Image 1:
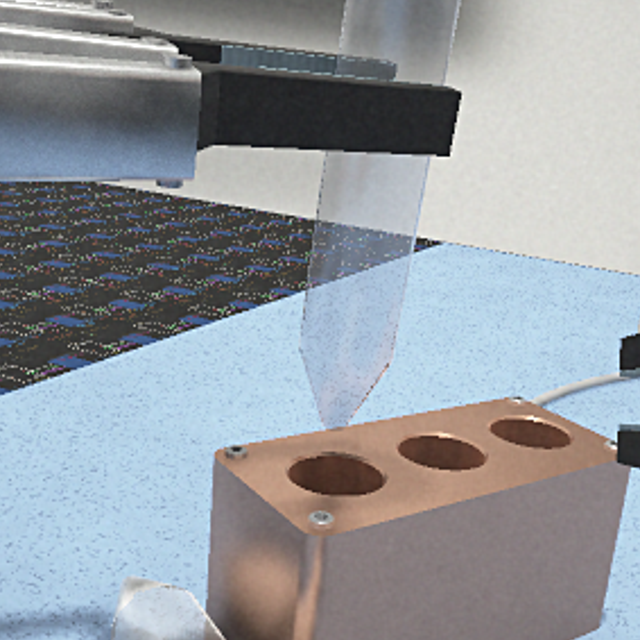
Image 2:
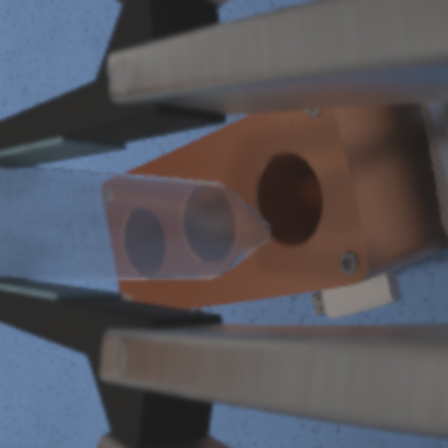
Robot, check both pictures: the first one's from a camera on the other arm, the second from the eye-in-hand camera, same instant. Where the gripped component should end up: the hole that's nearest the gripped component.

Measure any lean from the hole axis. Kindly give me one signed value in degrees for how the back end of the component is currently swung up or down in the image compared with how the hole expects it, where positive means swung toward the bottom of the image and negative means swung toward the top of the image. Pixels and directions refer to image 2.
-9°
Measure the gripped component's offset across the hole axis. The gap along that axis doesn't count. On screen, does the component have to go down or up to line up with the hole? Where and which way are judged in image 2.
Up
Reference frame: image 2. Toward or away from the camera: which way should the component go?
Toward the camera
